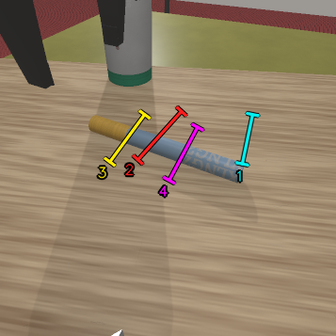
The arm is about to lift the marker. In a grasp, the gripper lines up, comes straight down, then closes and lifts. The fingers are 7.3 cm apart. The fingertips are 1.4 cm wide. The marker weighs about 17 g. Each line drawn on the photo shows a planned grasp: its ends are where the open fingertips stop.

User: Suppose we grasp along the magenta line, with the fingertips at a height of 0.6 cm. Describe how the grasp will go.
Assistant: It's held firmly, and lifts cleanly.
